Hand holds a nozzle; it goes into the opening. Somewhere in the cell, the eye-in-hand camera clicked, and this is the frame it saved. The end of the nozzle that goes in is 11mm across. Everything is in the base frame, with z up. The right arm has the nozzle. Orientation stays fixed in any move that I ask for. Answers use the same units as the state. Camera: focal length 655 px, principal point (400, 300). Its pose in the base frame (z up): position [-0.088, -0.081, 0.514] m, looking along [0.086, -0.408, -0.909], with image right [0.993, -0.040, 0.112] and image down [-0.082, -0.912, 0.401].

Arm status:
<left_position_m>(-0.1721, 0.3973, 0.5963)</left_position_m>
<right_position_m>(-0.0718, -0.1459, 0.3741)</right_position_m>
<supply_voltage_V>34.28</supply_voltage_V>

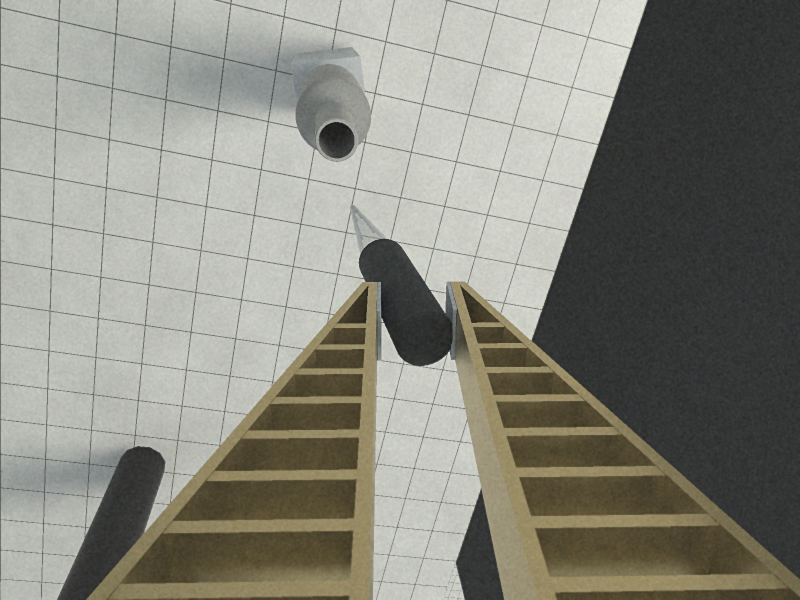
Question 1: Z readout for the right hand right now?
0.3741 m
